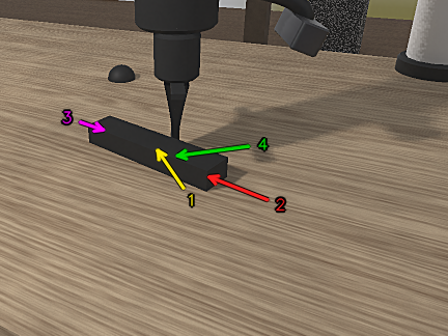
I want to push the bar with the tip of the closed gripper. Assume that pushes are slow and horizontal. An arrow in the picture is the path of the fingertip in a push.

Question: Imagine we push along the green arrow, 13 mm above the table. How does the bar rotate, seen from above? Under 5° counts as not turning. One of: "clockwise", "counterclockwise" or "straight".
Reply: clockwise
